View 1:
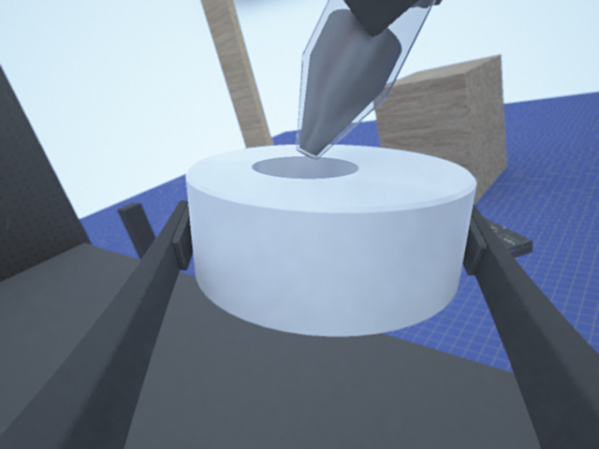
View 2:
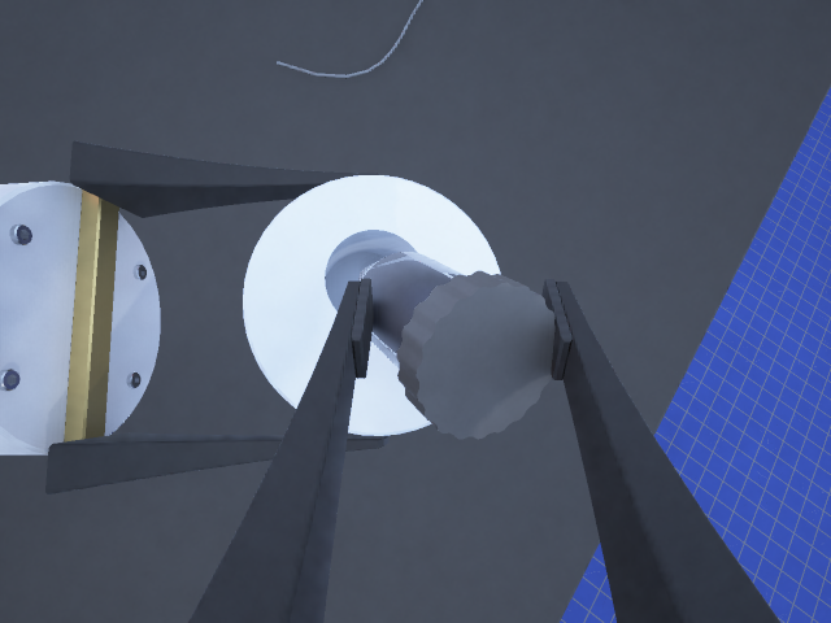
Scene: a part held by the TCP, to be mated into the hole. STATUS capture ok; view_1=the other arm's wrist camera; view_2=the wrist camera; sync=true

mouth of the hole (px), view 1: (305, 166)
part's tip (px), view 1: (306, 154)
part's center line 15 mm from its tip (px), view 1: (338, 90)
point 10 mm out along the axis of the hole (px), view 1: (306, 119)
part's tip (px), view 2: (369, 277)
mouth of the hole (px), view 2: (376, 279)
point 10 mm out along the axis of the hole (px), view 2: (382, 270)
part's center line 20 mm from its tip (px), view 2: (407, 304)
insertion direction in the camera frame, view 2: [-0.20, 0.13, 0.97]
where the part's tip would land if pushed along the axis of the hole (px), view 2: (367, 279)
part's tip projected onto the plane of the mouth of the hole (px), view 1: (306, 168)
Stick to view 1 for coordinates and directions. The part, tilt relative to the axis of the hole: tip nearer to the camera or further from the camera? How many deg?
17.2° nearer
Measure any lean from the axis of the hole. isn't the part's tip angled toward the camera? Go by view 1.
yes
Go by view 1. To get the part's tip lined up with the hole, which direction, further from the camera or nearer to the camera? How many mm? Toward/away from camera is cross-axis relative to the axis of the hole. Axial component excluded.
2 mm further
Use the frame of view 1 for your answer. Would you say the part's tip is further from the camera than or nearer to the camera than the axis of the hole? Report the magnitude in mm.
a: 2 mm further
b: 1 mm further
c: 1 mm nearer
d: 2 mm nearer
d
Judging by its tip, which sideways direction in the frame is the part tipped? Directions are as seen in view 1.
Left
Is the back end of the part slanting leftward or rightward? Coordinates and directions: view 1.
It slants rightward.
